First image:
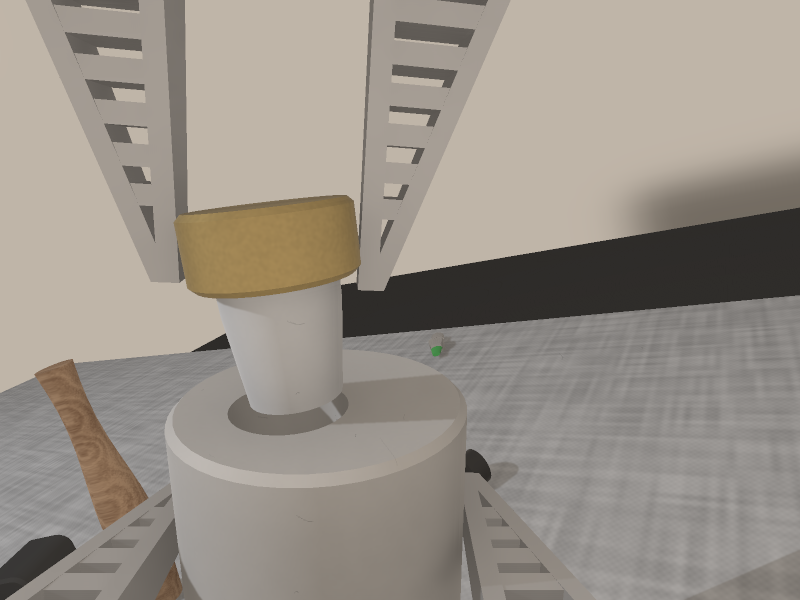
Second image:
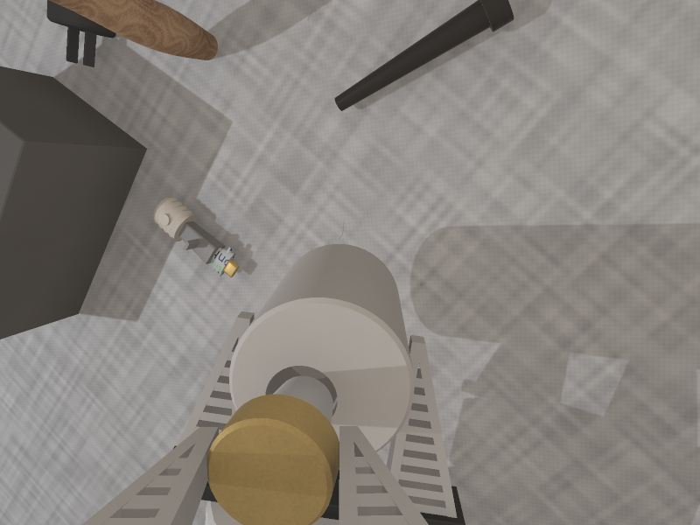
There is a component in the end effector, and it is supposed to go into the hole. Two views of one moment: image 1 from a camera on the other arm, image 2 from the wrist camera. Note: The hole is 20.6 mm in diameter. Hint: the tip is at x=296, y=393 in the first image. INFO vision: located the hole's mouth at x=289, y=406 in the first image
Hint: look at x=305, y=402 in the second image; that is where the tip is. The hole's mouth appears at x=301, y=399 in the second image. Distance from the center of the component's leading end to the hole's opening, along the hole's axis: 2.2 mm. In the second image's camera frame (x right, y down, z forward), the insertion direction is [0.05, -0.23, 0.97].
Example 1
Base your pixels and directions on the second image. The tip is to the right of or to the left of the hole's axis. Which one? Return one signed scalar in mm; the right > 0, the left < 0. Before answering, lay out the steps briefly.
Tip at x=305, y=402, hole at x=301, y=399
Gap along the axis ≈ 2.2 mm
Pushed straight in, it lands at x=306, y=398
Its miss has a component of 4.5 px to the right
Scale that way ≈ 3.53 px/mm
Offset = 4.5 / 3.53 = 1.3 mm
Final answer: 1.3
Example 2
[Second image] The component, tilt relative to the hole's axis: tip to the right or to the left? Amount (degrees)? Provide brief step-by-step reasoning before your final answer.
Tip at x=305, y=402
30 mm back along its center line: x=270, y=472
If it were straight, that would be at x=285, y=476
The difference has a component of 14.8 px to the left
At about 4.64 px/mm, that's 14.8 / 4.64 = 3.2 mm
Its tail end leans asin(3.2 / 30) = 6° that way, so its tip points to the right
Final answer: right, 6°
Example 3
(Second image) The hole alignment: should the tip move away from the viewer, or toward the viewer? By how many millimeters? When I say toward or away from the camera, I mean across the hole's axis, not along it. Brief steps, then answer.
The second image: tip at x=305, y=402, hole at x=301, y=399
The first image: tip at x=296, y=393, hole at x=289, y=406
Let g be the gap along the axis, d the offset away from the second image's camera, and s the offset to the right in the second image
s ≈ 1.3 mm
In the second image it looks 0.6 mm out along the axis: 0.52 g + 0.86 d - 0.01 s = 0.6
In the first image it looks 2.0 mm out along the axis: 0.91 g - 0.4 d - 0.15 s = 2.0
Solving: g = 2.2 mm, d = -0.6 mm
Final answer: away, 0.6 mm
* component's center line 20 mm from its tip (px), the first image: x=278, y=281
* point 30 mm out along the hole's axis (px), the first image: x=279, y=234
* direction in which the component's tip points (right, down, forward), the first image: [0.11, 0.97, 0.24]
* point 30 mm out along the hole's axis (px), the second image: x=280, y=469
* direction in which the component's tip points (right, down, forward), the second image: [0.15, -0.21, 0.97]
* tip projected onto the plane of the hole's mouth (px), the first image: x=297, y=405
